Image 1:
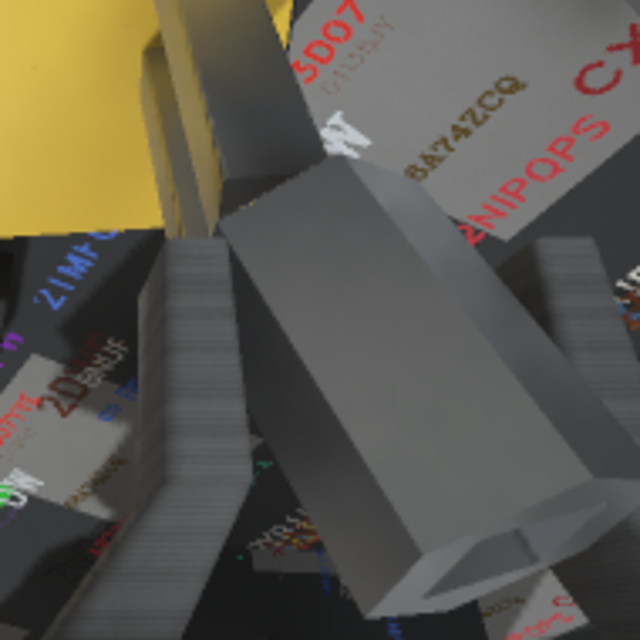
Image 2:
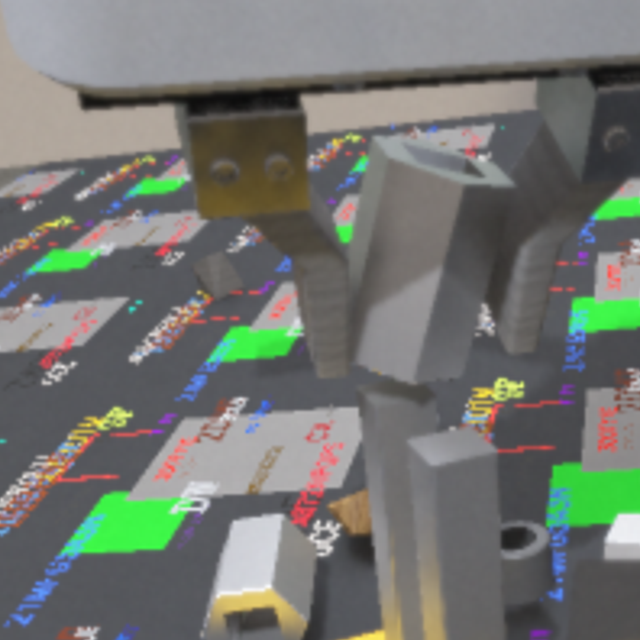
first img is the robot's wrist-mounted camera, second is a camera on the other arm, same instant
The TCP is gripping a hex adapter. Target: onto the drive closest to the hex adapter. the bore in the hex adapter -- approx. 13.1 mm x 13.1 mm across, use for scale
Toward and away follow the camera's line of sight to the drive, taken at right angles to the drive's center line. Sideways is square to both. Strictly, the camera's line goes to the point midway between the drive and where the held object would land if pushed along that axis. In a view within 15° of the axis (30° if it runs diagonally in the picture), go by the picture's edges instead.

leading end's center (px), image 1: (299, 241)
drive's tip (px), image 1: (272, 217)
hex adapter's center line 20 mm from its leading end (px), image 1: (399, 388)
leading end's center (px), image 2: (395, 355)
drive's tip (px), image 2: (395, 390)
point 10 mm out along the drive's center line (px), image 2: (391, 341)
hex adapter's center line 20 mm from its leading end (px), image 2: (420, 255)
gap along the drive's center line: 6.5 mm
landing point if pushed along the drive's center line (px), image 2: (398, 386)
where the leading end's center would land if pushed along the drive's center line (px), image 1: (286, 203)
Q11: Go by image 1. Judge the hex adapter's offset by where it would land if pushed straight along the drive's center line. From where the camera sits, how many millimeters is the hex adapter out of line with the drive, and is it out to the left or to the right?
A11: 1.9 mm, to the right
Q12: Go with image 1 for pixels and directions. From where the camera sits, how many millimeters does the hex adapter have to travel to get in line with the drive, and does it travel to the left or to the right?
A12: 1.9 mm, to the left
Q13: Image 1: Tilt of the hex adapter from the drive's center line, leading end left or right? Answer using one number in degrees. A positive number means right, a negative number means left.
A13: -13
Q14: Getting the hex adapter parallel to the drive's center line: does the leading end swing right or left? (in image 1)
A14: right
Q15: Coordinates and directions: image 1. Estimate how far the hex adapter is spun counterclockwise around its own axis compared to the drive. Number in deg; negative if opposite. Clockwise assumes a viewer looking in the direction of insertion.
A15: -6
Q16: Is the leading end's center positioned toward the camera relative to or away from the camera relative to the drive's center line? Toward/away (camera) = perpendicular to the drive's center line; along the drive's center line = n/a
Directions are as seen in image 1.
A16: toward
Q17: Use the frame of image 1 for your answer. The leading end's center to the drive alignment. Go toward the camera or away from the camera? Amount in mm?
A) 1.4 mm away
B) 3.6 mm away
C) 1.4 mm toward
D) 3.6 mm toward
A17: A
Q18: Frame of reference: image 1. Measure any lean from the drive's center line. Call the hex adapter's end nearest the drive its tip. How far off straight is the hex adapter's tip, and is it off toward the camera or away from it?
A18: 13°, toward the camera
